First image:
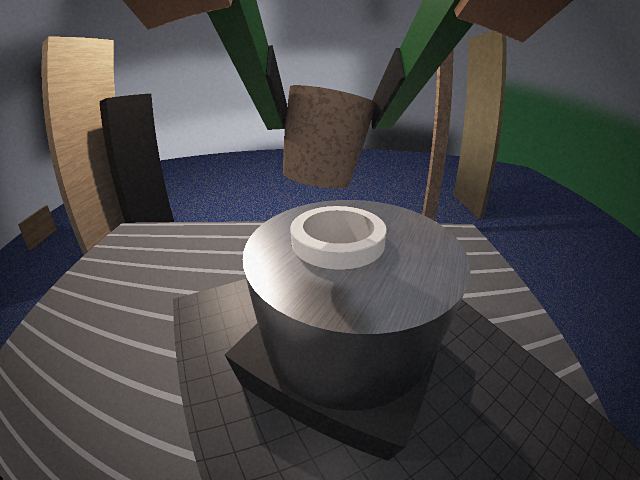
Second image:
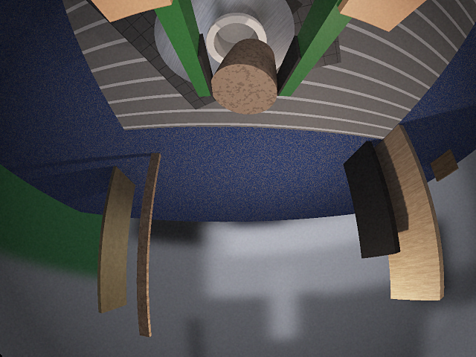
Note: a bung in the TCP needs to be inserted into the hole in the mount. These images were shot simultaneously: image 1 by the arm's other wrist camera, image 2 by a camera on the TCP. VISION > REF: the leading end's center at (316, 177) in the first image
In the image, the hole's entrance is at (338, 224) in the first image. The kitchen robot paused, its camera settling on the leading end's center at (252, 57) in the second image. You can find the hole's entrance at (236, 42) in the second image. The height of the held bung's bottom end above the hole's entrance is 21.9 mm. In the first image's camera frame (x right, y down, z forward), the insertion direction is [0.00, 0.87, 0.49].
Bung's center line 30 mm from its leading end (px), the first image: (330, 104)
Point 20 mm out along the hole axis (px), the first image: (339, 181)
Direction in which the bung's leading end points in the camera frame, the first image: [-0.19, 0.88, 0.44]
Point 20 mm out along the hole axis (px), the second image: (236, 55)
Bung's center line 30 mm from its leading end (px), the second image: (244, 86)
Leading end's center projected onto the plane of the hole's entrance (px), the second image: (249, 43)
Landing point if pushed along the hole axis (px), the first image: (317, 224)

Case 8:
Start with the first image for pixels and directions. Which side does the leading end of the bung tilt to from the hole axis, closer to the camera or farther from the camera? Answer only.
Closer

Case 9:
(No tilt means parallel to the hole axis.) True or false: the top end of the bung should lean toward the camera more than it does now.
True

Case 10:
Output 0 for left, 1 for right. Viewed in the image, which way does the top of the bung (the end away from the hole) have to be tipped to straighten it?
0

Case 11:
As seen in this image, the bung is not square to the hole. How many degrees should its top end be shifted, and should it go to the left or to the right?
11 degrees, to the left

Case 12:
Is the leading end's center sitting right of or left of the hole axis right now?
Left
